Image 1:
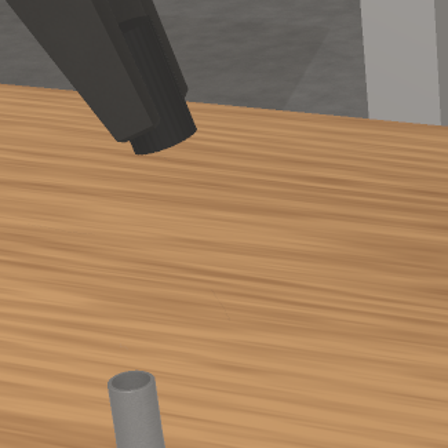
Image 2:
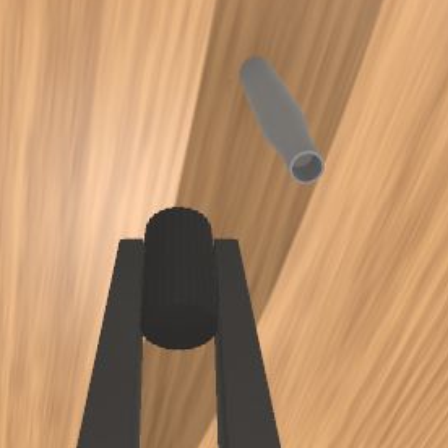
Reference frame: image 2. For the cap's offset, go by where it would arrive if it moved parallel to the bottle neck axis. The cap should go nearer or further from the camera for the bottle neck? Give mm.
Further, 13.0 mm.

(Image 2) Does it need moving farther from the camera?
Yes.

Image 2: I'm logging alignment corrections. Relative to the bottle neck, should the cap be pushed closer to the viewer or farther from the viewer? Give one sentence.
It should be pushed farther from the viewer.

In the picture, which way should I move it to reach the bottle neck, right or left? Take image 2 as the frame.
right

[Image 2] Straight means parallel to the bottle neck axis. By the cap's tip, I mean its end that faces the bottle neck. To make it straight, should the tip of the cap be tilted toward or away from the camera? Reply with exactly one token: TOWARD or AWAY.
AWAY

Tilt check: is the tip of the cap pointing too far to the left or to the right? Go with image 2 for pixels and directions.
right

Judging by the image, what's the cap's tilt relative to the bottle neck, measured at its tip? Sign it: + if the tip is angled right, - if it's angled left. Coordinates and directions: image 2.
5°

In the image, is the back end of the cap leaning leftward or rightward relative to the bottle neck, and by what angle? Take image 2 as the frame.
Leftward, 5°
